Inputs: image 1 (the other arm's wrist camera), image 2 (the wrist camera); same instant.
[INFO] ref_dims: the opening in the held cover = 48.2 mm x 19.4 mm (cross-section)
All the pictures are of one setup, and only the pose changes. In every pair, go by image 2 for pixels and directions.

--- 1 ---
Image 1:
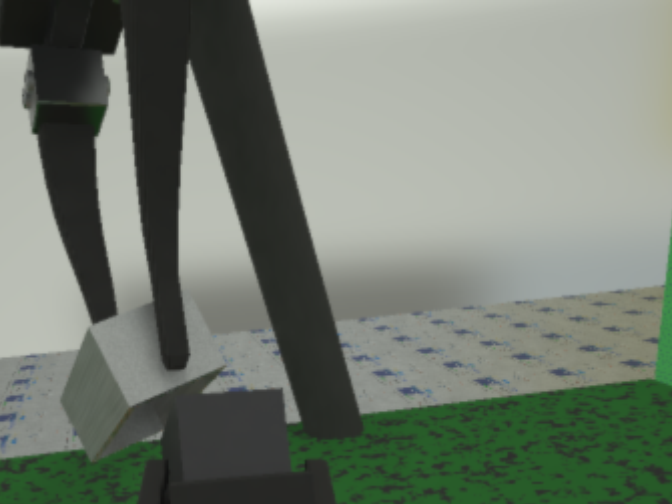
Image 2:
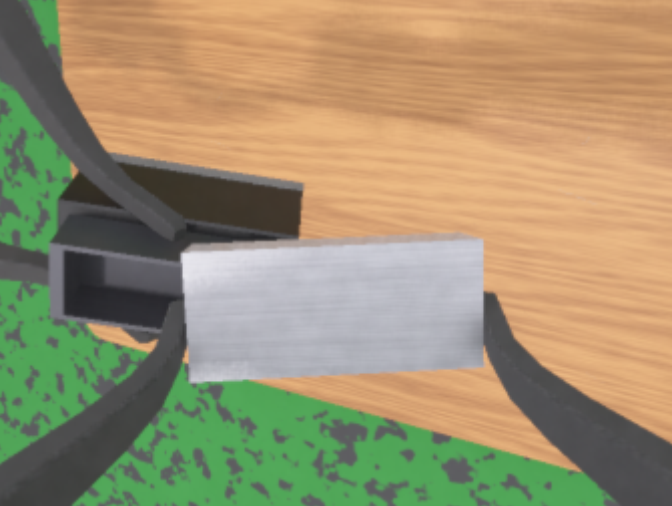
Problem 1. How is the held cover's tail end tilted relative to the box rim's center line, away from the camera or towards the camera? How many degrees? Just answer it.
towards, 21.7 degrees

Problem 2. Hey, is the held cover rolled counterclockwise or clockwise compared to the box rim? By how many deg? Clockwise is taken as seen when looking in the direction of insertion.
counterclockwise, 11.3 degrees

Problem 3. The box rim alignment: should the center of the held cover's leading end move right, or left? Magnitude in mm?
left, 32.1 mm
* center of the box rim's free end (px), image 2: [163, 298]

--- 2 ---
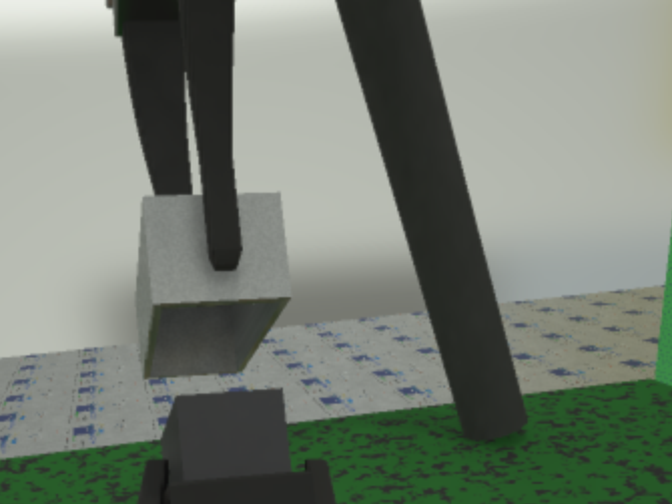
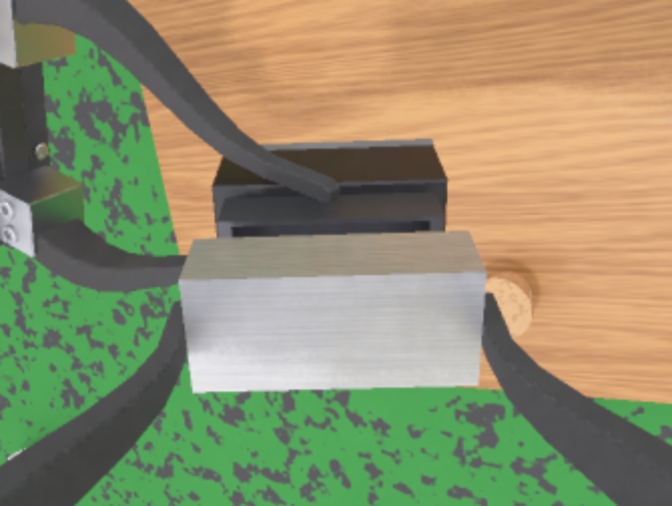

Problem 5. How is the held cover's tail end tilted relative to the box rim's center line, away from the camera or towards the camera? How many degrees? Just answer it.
0.0 degrees

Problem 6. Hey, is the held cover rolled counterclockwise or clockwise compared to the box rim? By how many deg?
0.0 degrees

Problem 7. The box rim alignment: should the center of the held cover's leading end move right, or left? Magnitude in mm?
0.0 mm
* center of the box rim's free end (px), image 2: [331, 258]

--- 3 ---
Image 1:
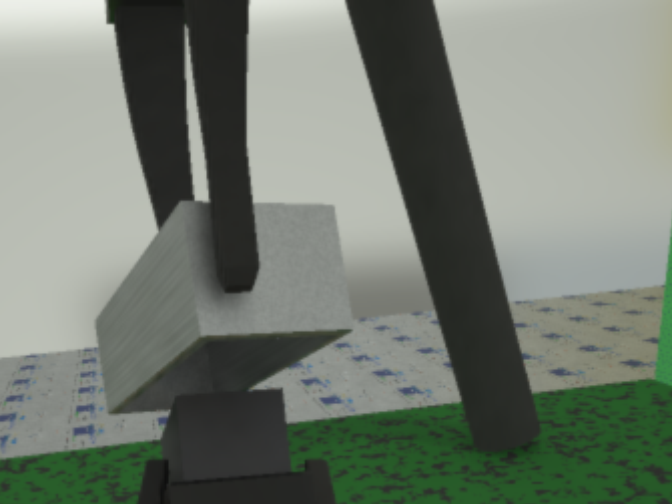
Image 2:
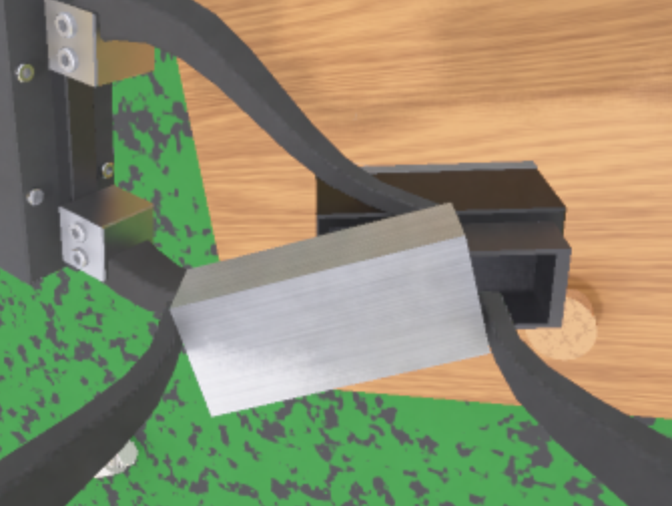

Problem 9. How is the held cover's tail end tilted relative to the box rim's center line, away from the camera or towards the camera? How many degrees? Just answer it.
towards, 3.1 degrees

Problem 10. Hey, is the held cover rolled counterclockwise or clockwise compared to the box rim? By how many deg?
counterclockwise, 13.7 degrees

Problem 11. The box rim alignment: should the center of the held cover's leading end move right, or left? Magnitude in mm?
right, 22.1 mm
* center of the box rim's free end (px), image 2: [448, 292]

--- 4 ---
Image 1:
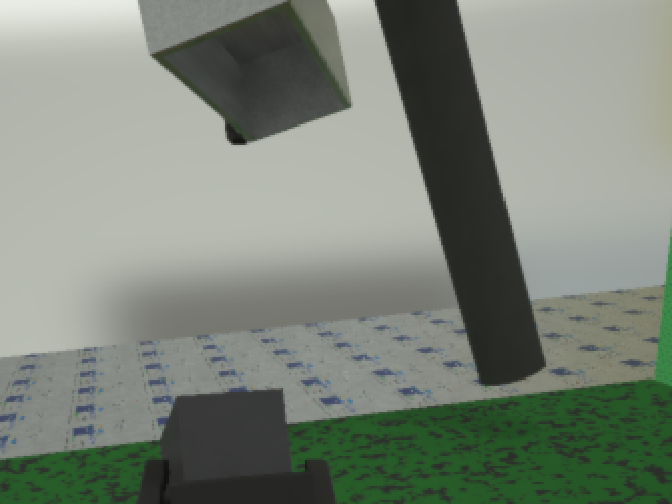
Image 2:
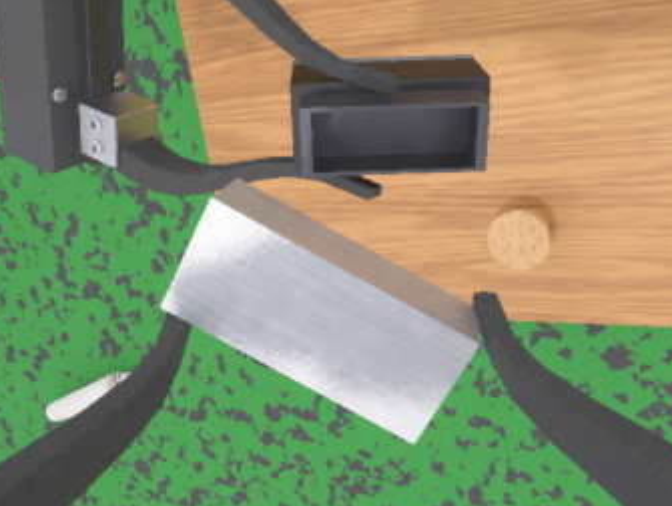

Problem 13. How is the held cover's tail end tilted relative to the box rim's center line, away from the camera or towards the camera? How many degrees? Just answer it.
towards, 9.0 degrees

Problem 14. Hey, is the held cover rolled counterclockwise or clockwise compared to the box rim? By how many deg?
clockwise, 28.4 degrees

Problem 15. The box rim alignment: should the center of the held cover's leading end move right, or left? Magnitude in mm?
right, 18.2 mm
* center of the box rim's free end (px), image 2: [394, 140]
